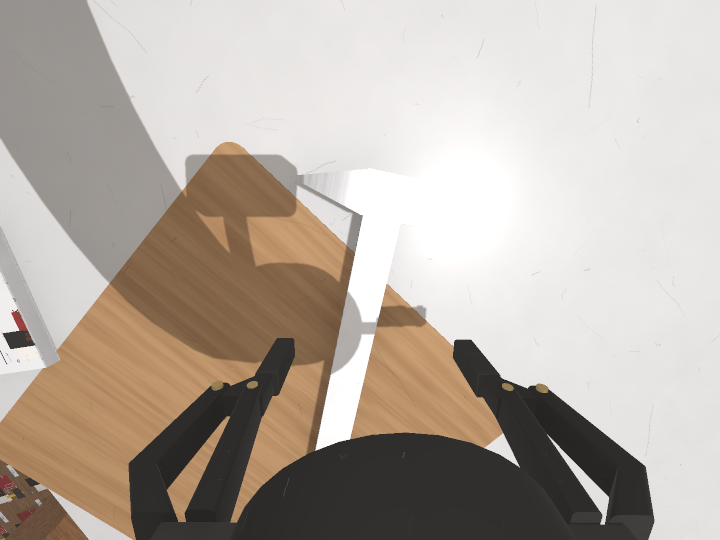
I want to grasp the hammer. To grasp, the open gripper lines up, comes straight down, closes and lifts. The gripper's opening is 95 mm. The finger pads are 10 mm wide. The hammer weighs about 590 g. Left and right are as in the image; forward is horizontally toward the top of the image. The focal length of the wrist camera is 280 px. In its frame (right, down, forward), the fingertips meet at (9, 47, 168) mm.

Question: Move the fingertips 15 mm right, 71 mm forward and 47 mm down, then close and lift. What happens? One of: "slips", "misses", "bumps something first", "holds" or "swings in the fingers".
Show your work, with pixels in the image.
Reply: Open fingertips: (325, 221) and (460, 223)
Their height above the table: 6 mm
Way in: clear.
The fingers overlap it by 22 mm from their tips.
Width at the pads: 62 mm
Once gripped, the pads press on it about 10° from head-on.
Weight: about 590 g
Center of mass: (384, 224), 16 mm horizontally from the middle of where it's gripped
The pads can hold that.
Answer: holds
